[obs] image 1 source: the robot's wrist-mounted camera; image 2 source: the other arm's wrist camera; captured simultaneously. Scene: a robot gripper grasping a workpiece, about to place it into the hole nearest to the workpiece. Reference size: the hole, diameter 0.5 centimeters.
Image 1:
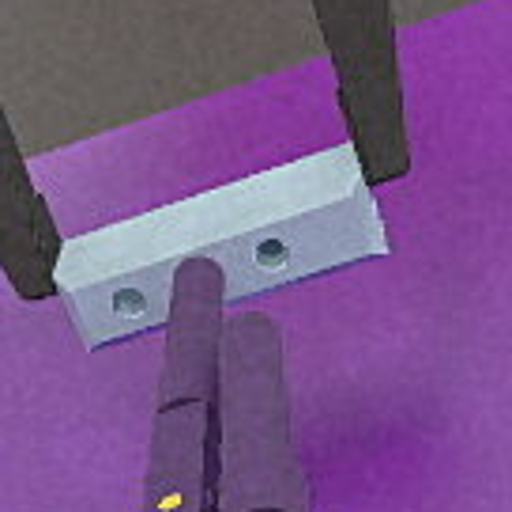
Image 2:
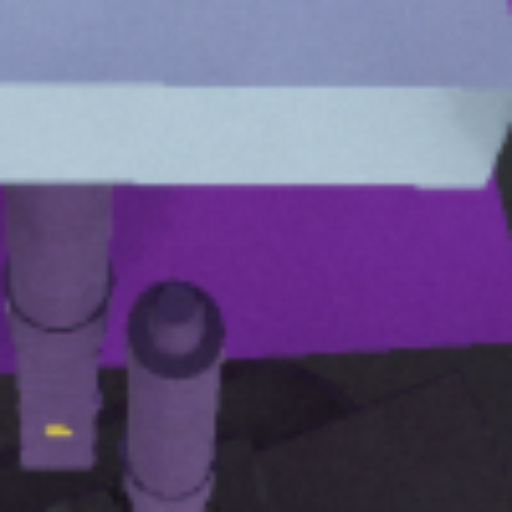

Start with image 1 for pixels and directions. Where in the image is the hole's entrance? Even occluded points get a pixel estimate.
[271, 255]
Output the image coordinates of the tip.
[248, 320]
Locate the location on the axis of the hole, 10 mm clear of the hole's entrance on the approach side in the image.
[272, 283]
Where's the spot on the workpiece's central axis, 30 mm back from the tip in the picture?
[258, 446]
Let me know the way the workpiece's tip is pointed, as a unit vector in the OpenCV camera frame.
[0.01, -0.45, 0.90]
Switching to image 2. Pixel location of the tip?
[176, 305]
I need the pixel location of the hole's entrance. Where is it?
[226, 99]
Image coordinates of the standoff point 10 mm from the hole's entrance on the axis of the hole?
[216, 162]
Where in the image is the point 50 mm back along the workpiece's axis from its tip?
[167, 488]
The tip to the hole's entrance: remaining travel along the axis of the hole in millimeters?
27.4 mm
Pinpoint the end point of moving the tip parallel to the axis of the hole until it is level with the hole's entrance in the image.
[196, 153]
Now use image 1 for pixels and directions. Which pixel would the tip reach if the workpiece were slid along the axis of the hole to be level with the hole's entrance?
[248, 237]
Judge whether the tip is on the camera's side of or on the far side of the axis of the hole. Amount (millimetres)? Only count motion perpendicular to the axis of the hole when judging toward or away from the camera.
camera's side, 3.1 mm
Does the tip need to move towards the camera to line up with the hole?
no
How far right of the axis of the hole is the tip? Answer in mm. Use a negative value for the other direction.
-3.5
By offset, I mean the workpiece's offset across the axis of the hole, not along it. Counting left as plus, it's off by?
3.5 mm
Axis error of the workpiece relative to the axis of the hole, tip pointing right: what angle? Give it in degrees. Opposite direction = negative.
-2
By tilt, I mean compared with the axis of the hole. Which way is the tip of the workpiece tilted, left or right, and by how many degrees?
Left, 2 degrees
